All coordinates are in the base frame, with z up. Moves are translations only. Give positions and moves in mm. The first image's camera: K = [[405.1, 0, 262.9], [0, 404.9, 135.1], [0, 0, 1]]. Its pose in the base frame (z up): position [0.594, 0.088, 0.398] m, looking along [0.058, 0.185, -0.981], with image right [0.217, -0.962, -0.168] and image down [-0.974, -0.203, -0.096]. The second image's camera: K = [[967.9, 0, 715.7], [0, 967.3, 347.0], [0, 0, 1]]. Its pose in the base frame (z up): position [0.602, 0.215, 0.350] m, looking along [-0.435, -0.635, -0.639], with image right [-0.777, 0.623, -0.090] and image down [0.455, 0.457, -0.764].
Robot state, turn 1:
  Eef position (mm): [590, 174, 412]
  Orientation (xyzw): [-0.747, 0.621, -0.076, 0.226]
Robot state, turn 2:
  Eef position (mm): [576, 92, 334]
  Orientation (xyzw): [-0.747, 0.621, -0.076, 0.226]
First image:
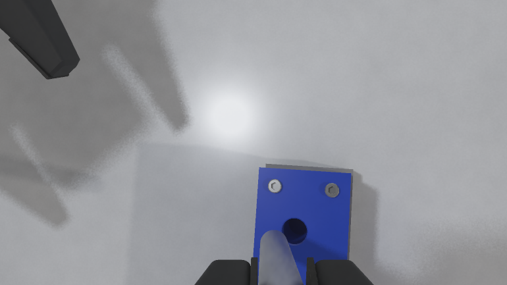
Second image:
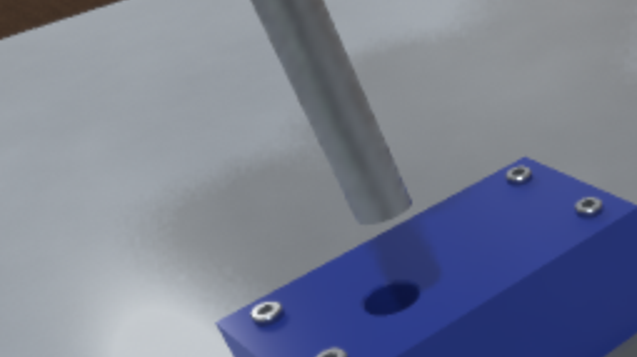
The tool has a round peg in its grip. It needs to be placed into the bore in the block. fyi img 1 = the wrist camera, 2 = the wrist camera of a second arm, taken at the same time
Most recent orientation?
[-0.747, 0.621, -0.076, 0.226]
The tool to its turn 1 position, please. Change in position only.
[14, 82, 78]
